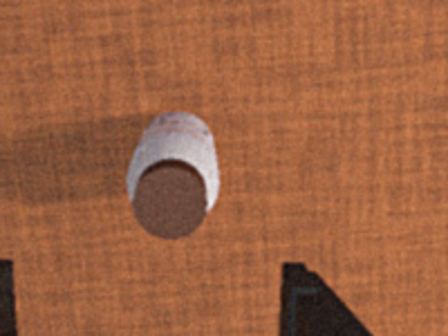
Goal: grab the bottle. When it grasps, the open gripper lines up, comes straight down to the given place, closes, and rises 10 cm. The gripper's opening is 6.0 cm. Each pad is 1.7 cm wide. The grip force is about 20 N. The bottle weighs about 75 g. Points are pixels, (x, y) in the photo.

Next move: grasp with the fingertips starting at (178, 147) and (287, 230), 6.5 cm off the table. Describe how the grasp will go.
A finger hits the bottle on the way in.
